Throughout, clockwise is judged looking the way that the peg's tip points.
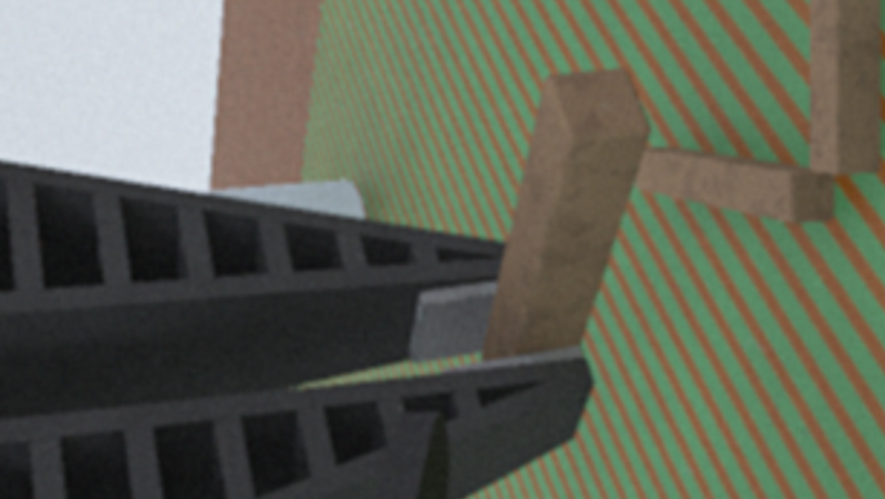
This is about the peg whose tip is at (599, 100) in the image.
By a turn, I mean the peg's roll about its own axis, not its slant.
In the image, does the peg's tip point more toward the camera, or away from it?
toward
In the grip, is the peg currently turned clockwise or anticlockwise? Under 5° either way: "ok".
ok
